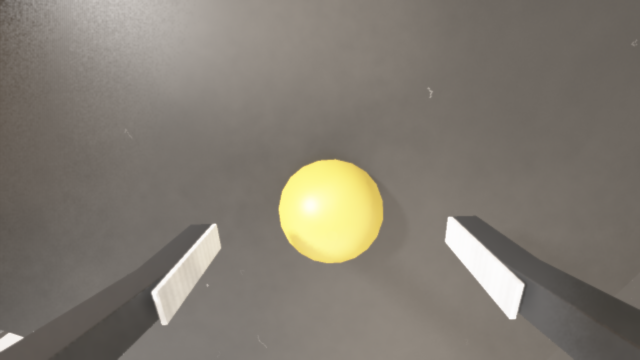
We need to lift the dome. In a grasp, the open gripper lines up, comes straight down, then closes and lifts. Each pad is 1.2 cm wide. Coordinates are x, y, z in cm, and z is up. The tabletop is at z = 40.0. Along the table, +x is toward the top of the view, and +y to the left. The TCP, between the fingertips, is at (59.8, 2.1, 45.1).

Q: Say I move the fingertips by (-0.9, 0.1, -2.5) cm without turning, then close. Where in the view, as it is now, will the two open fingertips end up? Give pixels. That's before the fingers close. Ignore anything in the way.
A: (239, 227) and (420, 221)

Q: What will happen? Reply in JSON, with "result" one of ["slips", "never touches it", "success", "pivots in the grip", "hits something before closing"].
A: {"result": "slips"}

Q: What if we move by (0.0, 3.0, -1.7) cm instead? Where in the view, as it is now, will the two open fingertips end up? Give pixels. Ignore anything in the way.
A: (172, 217) and (367, 211)

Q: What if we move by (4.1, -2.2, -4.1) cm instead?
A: (281, 127) and (465, 119)

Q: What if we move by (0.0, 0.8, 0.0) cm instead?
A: (199, 235) and (425, 229)

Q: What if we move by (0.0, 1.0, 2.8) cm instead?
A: (152, 280) and (454, 273)

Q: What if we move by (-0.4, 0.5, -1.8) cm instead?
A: (224, 225) and (417, 219)

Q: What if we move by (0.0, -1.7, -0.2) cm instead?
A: (260, 234) and (486, 227)

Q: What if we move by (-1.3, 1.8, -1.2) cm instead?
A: (195, 246) and (392, 240)
